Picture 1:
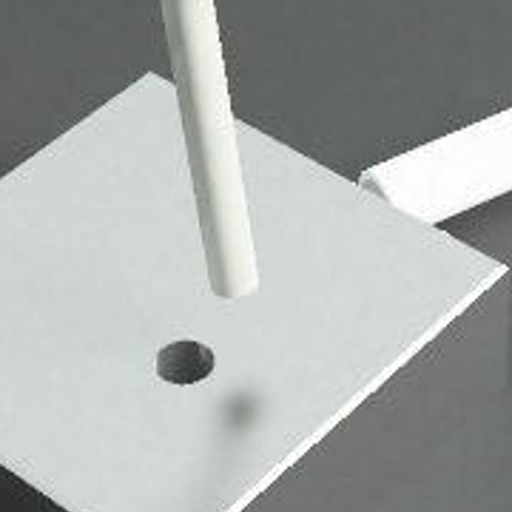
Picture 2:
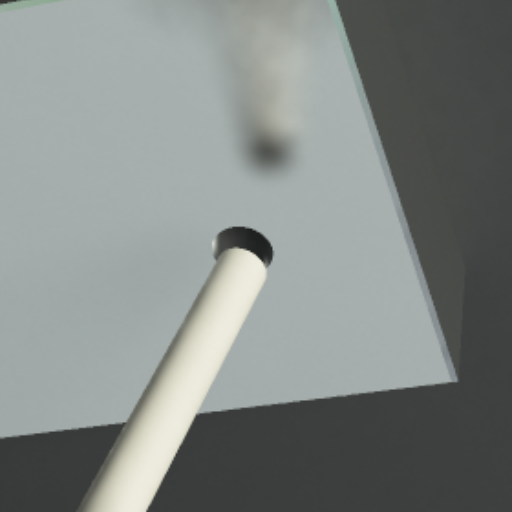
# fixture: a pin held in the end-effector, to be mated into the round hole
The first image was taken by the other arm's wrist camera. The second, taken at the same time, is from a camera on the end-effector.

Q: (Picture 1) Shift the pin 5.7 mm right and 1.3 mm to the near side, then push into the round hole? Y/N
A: No. That move goes the wrong way. Tilt the pin's back end 5° right and 10° to the near side, pivoting on its tip. Shift the pin 5.7 mm left and 1.3 mm to the near side. Then slide it straight in.
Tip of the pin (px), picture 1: [234, 283]
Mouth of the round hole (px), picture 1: [184, 362]
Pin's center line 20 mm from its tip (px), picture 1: [206, 115]
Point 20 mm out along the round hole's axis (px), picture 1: [172, 219]
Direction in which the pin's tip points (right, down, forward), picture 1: [0.13, 0.87, 0.48]
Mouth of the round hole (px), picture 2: [242, 251]
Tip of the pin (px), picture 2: [242, 268]
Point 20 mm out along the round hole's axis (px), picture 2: [209, 391]
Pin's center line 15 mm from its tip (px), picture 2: [185, 374]
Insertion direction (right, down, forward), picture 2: [0.14, -0.50, 0.86]
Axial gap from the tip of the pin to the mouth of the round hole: 9.3 mm
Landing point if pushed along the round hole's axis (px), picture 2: [256, 208]
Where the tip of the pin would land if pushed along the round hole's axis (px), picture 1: [238, 348]

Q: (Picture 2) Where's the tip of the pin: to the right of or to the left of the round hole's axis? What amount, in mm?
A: Right, 0.4 mm
